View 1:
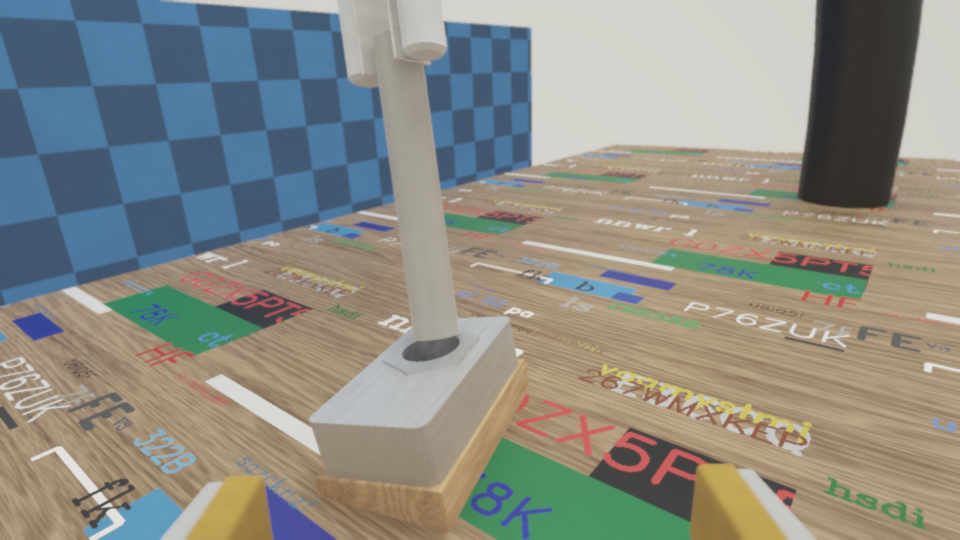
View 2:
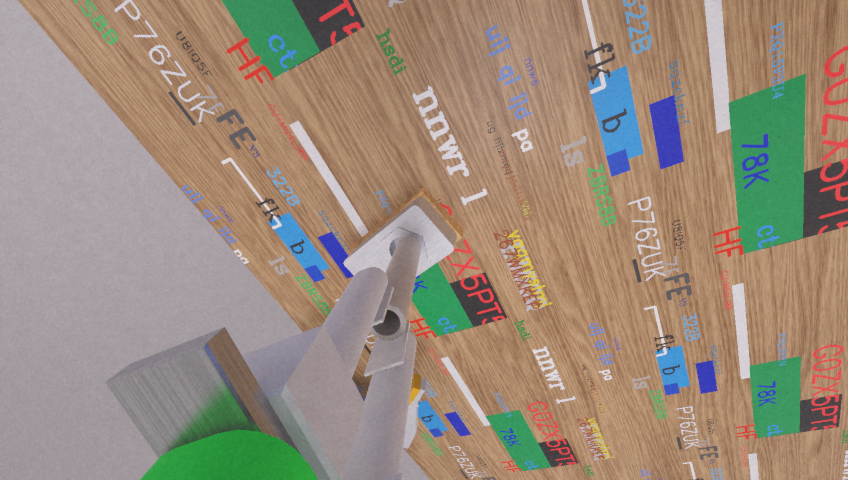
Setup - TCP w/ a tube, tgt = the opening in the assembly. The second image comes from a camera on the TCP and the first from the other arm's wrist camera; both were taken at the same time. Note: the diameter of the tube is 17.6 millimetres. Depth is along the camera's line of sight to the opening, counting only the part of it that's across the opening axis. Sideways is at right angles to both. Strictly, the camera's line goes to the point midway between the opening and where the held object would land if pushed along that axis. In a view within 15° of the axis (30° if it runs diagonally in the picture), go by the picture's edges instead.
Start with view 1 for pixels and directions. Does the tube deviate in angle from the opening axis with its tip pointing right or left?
left

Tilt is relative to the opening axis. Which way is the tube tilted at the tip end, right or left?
Left

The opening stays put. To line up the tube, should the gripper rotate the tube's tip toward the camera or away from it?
Rotate the tip 13° away from the camera.

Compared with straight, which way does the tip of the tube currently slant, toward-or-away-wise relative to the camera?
Toward the camera

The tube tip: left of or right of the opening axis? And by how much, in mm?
right, 3 mm

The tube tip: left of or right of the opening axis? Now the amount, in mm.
right, 3 mm

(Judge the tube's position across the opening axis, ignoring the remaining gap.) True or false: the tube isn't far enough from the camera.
False
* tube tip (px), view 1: (436, 335)
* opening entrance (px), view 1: (430, 347)
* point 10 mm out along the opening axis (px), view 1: (425, 323)
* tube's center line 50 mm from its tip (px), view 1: (419, 206)
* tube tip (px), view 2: (409, 248)
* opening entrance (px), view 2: (403, 250)
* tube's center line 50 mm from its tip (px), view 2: (401, 272)
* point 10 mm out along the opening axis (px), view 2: (400, 257)
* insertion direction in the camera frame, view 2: [0.21, -0.42, 0.88]
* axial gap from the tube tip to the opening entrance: 2 mm
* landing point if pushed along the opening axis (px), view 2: (409, 246)
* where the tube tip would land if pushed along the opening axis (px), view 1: (438, 341)
